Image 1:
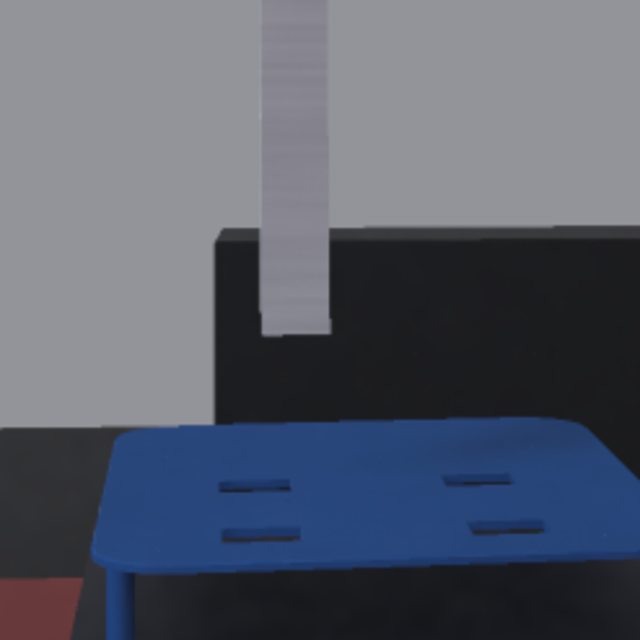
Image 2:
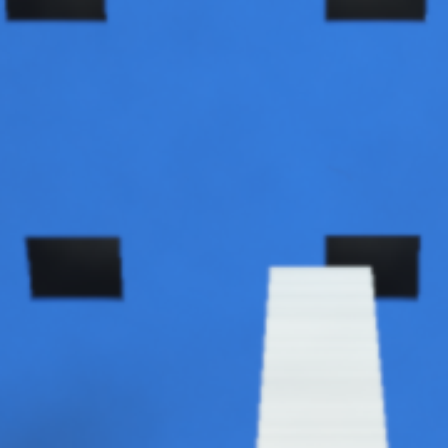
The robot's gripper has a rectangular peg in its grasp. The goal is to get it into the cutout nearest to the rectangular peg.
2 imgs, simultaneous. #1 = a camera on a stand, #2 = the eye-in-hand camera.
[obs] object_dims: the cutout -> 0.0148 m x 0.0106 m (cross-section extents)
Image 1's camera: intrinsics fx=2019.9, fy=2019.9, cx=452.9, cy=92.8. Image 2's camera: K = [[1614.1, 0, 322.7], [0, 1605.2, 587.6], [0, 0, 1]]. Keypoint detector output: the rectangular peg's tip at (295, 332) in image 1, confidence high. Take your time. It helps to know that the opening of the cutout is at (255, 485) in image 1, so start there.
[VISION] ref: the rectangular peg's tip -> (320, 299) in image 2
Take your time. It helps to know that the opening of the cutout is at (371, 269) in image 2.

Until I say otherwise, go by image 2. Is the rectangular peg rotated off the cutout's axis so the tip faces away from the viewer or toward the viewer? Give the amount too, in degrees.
2° toward
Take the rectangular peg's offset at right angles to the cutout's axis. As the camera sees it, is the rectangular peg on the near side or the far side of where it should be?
the near side
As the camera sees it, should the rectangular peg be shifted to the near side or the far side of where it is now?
the far side
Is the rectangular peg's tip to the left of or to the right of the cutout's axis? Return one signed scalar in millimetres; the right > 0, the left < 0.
-8
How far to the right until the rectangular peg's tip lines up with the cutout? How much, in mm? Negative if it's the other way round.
8
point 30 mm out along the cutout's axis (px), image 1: (255, 340)
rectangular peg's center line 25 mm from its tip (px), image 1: (294, 208)
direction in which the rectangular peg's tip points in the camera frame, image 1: [0.01, 1.00, -0.01]
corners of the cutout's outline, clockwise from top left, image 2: (324, 235), (420, 235), (418, 301), (324, 301)
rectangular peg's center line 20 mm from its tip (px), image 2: (321, 355)
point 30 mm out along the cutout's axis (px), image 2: (377, 333)
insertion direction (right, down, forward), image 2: [0.00, -0.48, 0.88]
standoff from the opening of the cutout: 32 mm
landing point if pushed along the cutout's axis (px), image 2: (320, 233)
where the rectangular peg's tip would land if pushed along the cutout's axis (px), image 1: (295, 490)
